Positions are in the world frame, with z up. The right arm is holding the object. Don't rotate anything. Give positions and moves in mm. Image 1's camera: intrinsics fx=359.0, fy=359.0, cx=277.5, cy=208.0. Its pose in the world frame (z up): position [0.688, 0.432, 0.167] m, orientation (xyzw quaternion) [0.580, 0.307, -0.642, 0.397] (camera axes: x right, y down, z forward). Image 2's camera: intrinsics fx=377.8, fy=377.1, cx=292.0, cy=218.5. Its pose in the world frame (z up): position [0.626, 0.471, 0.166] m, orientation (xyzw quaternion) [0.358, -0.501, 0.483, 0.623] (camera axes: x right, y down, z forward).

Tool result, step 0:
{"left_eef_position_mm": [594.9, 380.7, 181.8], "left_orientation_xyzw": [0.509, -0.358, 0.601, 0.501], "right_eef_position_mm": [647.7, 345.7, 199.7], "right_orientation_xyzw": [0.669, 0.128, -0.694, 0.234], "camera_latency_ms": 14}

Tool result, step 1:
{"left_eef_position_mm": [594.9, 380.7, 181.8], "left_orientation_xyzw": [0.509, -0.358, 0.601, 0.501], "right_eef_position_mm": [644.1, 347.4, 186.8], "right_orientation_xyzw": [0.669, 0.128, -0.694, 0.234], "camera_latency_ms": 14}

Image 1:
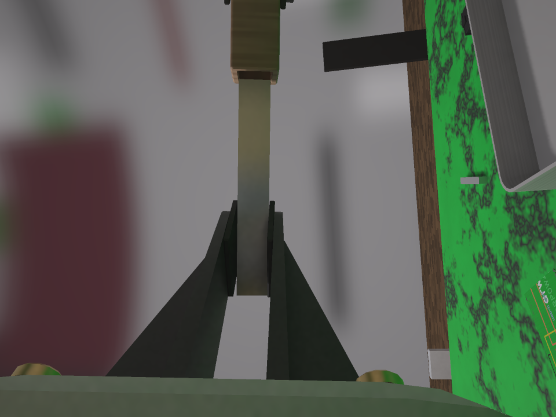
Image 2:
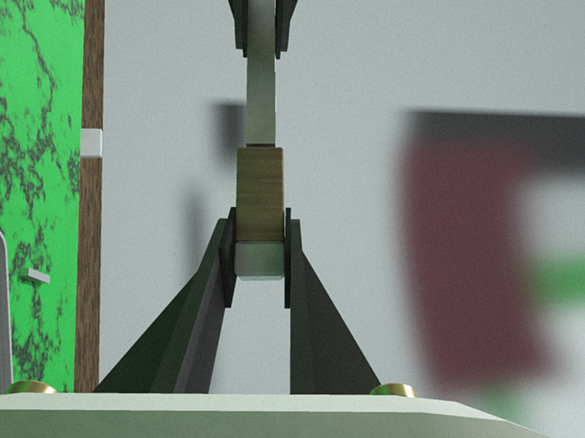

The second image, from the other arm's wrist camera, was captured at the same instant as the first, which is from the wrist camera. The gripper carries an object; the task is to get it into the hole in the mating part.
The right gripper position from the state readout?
[644.1, 347.4, 186.8]

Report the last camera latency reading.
14 ms
